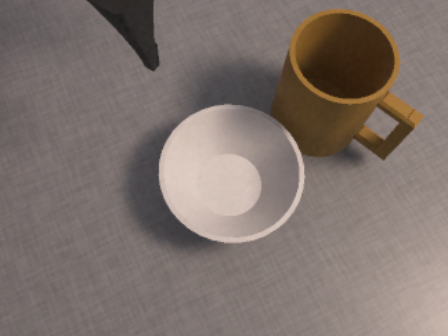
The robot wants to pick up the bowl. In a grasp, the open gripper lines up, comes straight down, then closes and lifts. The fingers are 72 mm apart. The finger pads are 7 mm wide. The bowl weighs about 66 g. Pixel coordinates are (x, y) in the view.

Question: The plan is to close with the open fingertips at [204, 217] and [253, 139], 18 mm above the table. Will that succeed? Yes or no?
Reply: No
